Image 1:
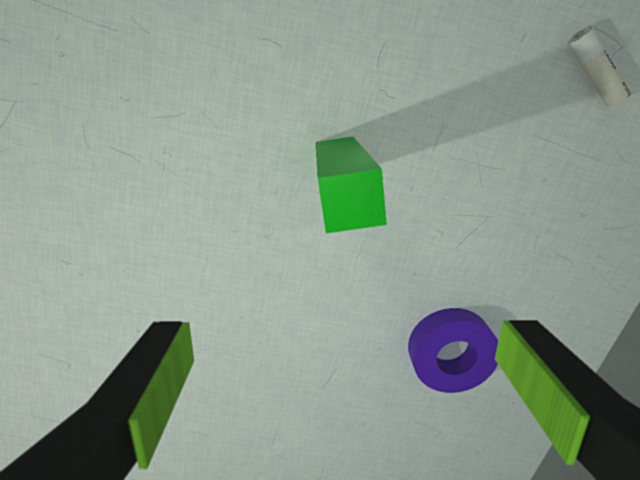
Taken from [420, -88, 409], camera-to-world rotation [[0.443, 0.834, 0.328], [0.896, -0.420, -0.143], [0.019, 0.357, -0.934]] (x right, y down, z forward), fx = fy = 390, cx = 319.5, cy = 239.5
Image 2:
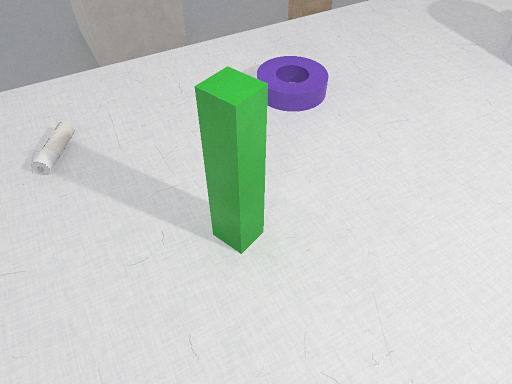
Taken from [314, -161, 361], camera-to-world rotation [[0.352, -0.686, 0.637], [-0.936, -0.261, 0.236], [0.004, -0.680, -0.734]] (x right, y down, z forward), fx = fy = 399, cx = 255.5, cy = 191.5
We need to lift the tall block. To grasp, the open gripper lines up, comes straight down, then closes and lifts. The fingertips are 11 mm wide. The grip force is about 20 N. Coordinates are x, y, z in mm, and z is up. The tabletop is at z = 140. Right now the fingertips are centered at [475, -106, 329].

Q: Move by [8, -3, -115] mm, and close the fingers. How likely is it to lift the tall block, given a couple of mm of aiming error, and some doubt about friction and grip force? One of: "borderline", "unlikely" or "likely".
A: unlikely

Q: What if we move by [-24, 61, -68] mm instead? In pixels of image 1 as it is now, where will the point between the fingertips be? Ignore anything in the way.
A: [455, 116]

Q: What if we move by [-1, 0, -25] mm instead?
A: [338, 290]

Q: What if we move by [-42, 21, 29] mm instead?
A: [375, 174]

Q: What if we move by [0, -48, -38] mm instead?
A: [215, 327]
